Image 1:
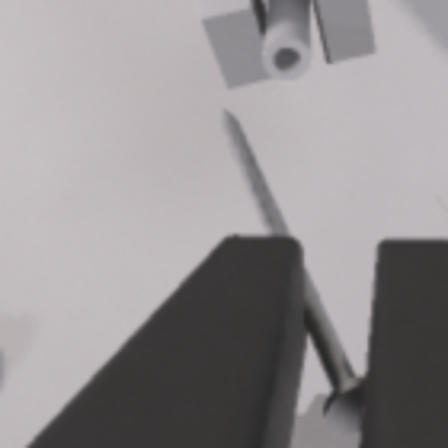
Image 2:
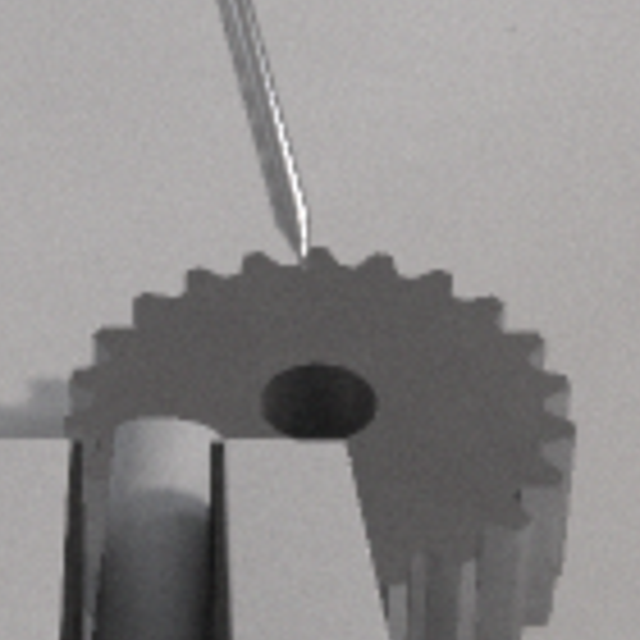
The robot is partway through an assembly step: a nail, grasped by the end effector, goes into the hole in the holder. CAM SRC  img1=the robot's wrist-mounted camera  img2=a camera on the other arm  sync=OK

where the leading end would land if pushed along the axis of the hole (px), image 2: (293, 442)
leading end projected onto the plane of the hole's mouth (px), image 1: (230, 62)
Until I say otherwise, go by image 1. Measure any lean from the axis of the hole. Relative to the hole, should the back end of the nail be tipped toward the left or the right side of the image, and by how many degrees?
Toward the left side, 17 degrees
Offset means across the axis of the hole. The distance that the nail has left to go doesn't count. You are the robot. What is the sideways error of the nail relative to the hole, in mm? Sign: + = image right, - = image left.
-8.5 mm
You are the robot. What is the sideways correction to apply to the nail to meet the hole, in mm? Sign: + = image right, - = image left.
+8.5 mm
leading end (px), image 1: (223, 110)
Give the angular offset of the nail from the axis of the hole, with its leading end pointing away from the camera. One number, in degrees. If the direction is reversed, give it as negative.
+3
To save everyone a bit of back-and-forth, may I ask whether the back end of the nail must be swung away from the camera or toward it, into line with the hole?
Away
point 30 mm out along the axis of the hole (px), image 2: (208, 65)
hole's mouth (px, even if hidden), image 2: (169, 438)
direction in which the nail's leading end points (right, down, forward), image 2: [0.21, 0.83, -0.52]
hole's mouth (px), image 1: (286, 59)
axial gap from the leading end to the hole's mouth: 13.2 mm
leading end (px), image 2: (305, 266)
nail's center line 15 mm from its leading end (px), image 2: (259, 92)
